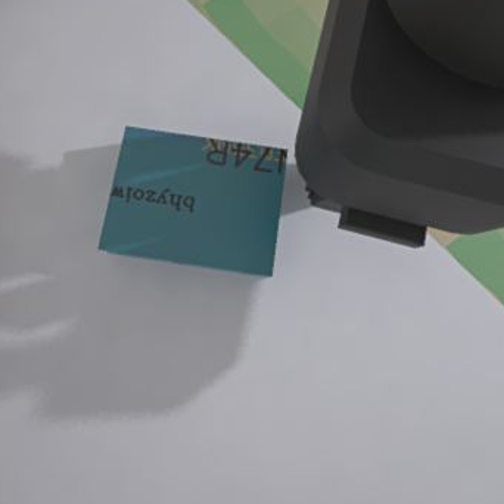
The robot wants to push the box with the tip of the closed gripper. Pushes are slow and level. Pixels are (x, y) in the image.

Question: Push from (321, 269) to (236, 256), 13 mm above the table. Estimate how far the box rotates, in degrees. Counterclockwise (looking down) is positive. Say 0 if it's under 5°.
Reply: -15
